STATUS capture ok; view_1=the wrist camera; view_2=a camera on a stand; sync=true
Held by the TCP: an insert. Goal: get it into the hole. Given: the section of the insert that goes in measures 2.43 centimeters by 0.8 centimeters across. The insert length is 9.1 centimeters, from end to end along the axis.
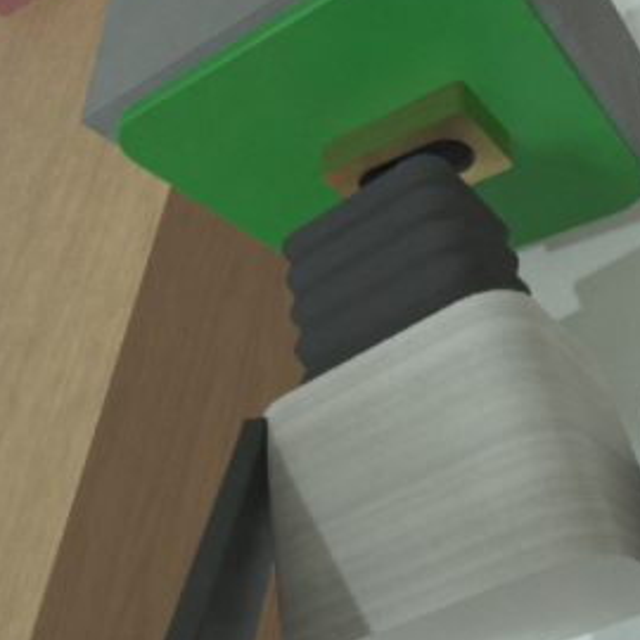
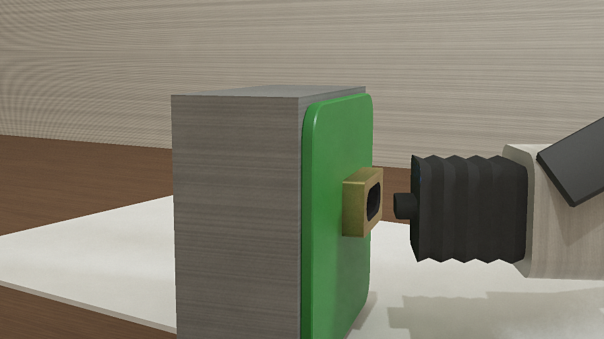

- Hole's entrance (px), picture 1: (415, 171)
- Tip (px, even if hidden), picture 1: (392, 216)
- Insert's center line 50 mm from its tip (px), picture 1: (439, 408)
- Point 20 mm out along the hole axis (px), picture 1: (416, 245)
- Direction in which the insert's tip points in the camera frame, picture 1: [-0.20, -0.80, 0.57]
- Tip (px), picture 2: (394, 205)
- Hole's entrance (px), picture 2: (373, 201)
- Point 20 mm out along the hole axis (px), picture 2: (422, 204)
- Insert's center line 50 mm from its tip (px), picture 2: (522, 207)
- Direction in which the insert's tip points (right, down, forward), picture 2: [-1.00, -0.01, 0.08]
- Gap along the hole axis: 9.8 mm
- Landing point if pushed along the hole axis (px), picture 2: (370, 204)
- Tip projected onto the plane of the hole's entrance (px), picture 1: (392, 181)

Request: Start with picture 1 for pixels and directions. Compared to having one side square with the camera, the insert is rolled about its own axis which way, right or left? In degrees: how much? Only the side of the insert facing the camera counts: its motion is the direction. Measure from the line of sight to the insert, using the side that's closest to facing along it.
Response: Left, 25.4°

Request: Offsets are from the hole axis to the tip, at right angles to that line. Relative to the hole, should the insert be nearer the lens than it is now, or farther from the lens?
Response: Nearer

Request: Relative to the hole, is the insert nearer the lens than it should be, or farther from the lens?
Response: Farther

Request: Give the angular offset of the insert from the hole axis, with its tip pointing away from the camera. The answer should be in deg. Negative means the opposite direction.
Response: 8.0

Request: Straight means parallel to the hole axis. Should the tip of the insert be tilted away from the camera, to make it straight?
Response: No

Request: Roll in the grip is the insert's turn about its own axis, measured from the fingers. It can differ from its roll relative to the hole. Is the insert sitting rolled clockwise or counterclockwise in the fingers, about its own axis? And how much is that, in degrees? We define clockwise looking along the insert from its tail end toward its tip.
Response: Counterclockwise, 29.2°

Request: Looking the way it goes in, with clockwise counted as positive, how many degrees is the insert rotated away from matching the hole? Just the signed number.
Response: +2.0

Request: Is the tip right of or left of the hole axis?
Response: Left
